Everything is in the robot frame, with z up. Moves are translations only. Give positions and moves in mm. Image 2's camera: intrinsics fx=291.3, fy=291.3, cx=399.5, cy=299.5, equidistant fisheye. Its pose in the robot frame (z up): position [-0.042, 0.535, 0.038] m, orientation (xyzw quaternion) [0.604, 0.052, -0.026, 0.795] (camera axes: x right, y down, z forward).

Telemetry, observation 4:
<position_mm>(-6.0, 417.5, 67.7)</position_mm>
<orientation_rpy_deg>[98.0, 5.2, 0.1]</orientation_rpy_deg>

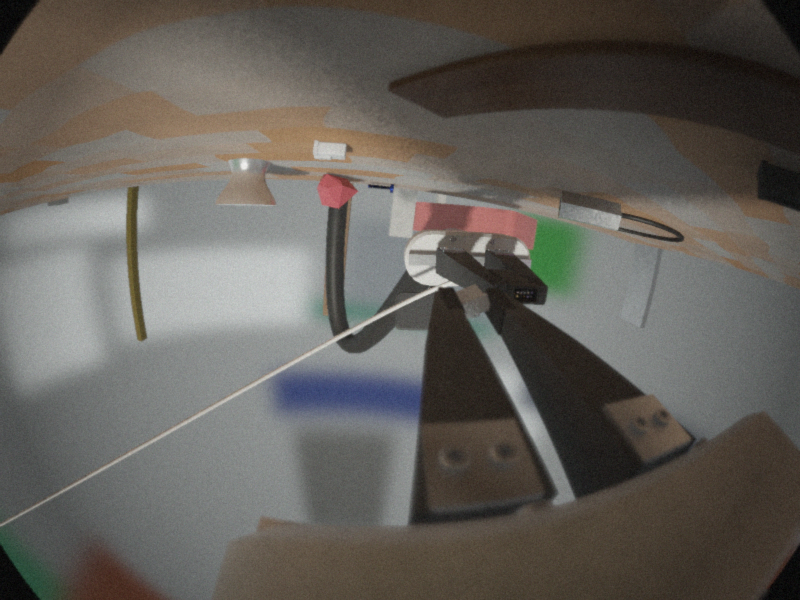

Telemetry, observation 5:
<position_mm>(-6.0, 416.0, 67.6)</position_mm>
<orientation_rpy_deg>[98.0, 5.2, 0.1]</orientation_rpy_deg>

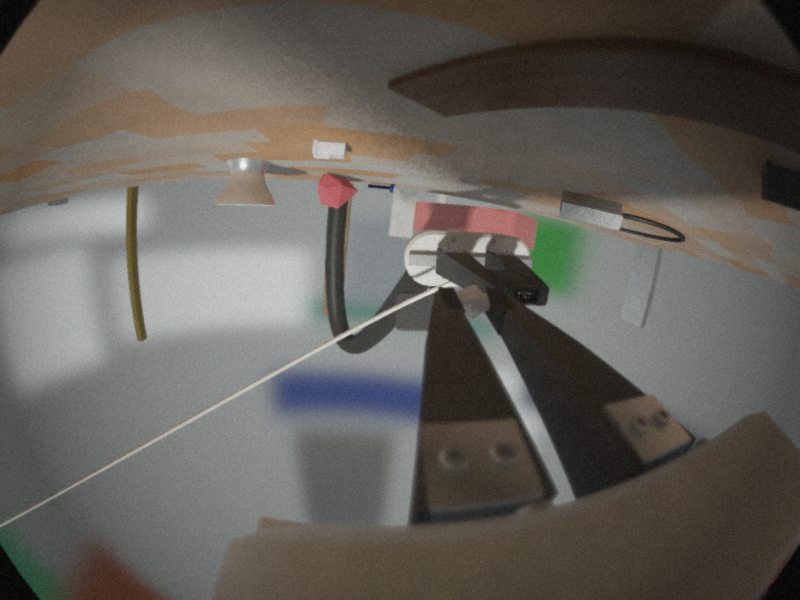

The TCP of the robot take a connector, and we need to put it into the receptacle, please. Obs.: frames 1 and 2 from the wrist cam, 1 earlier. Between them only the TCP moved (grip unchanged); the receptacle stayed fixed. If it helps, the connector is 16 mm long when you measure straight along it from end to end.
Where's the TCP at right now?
(-6.0, 416.0, 67.6)
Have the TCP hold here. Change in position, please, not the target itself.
(0.0, 0.0, 0.0)
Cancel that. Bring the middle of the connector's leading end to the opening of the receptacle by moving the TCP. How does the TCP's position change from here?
(32.5, -0.3, -2.9)
